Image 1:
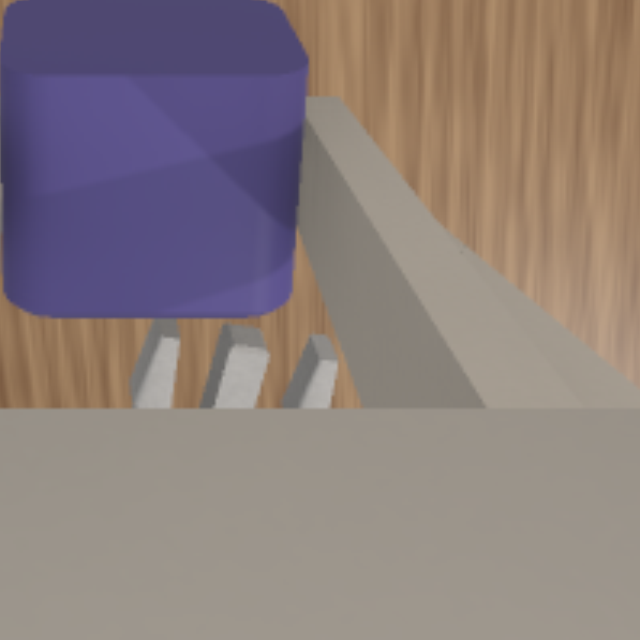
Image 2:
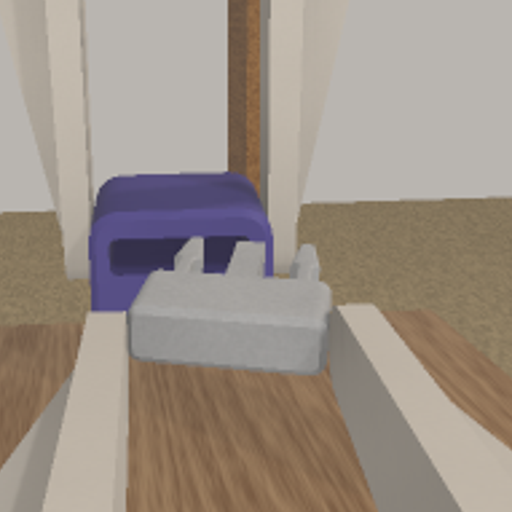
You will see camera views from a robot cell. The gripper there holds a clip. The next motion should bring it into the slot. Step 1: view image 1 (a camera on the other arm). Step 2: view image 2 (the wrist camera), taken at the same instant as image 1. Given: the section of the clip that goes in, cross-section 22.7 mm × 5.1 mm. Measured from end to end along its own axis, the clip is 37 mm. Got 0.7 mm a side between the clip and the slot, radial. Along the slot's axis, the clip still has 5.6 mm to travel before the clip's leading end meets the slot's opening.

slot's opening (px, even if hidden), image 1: [142, 286]
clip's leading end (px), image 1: [246, 336]
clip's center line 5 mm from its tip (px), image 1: [236, 373]
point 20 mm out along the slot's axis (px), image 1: [138, 435]
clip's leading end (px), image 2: [251, 255]
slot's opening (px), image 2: [179, 255]
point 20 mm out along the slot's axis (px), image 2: [183, 295]
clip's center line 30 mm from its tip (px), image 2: [230, 322]
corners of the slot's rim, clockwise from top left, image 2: [108, 239], [250, 235], [250, 271], [110, 275]
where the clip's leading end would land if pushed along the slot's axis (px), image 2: [248, 245]
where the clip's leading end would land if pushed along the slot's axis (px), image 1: [249, 292]
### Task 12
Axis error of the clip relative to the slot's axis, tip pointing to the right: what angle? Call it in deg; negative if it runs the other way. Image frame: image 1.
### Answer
11
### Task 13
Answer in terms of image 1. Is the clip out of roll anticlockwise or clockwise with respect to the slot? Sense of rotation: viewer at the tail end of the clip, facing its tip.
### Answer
clockwise
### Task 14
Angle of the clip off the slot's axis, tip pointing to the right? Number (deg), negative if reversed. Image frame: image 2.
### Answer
11
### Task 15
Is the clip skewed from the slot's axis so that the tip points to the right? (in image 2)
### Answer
yes
